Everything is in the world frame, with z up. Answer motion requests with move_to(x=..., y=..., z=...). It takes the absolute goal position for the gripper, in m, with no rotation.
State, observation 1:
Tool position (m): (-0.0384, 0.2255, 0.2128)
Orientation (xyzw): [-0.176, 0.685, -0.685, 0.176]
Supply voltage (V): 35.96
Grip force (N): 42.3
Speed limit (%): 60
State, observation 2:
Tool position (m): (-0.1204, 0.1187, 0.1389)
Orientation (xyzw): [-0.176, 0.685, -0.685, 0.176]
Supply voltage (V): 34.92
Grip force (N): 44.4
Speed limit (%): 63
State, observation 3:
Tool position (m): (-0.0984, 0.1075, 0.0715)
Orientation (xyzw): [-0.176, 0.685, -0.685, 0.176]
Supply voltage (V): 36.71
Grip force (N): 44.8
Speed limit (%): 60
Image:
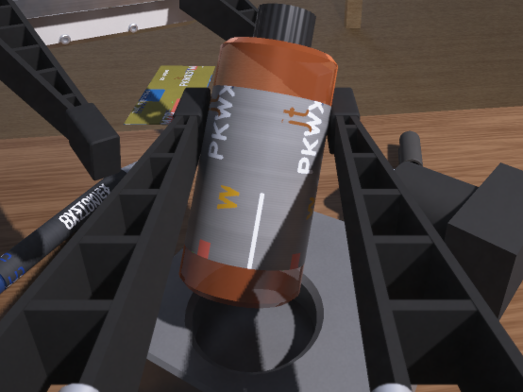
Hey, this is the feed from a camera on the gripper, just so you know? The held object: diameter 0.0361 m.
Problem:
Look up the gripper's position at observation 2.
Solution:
(-0.1204, 0.1187, 0.1389)
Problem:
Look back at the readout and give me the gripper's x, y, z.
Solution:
(-0.0984, 0.1075, 0.0715)
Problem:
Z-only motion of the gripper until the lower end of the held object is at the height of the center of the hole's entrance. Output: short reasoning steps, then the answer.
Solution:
Now at (-0.0984, 0.1075, 0.0715)
Move by (0.0000, 0.0000, -0.0091)
x: -0.0984 + 0.0000 = -0.0984
y: 0.1075 + 0.0000 = 0.1075
z: 0.0715 - 0.0091 = 0.0624
Answer: move_to(x=-0.0984, y=0.1075, z=0.0624)
